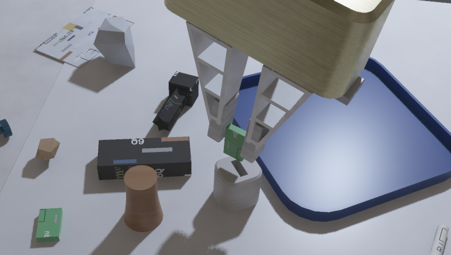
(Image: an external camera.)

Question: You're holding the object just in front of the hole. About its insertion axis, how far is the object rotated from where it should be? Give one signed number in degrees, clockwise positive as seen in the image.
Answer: -31°
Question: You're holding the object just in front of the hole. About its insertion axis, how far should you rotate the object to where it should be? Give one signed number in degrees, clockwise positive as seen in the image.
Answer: +31°
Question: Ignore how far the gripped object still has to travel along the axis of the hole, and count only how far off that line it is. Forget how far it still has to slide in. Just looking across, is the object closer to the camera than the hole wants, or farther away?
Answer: farther away
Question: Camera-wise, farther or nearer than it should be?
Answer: Farther
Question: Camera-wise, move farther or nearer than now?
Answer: Nearer
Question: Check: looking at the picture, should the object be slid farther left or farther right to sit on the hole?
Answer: Farther right
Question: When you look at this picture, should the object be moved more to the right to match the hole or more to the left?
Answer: right
